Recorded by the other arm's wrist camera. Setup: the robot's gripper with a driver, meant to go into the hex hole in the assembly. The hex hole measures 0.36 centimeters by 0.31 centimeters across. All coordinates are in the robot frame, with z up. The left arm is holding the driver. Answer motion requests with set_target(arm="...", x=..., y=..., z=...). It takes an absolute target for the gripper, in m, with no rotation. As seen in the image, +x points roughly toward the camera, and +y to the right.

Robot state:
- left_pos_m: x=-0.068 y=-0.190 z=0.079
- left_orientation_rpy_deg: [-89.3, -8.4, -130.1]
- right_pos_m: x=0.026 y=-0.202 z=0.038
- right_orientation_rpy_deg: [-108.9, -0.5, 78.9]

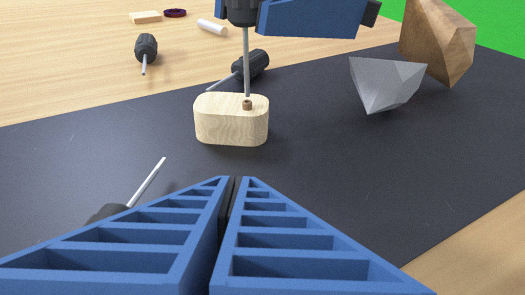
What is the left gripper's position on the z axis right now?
0.079
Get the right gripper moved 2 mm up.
set_target(arm="right", x=0.026, y=-0.202, z=0.040)
